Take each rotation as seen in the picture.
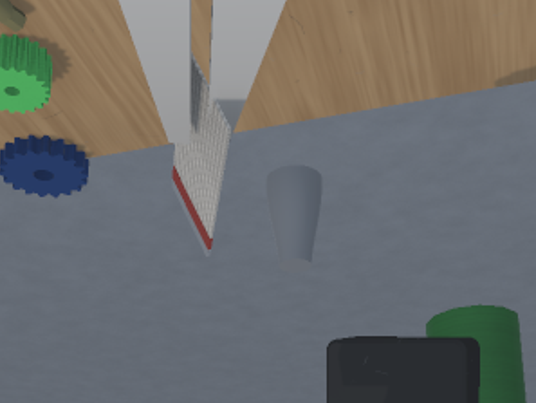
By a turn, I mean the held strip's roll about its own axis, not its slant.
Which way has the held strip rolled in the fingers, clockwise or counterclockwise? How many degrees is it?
26 degrees counterclockwise
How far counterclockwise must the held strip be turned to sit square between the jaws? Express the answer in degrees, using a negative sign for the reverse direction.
-26
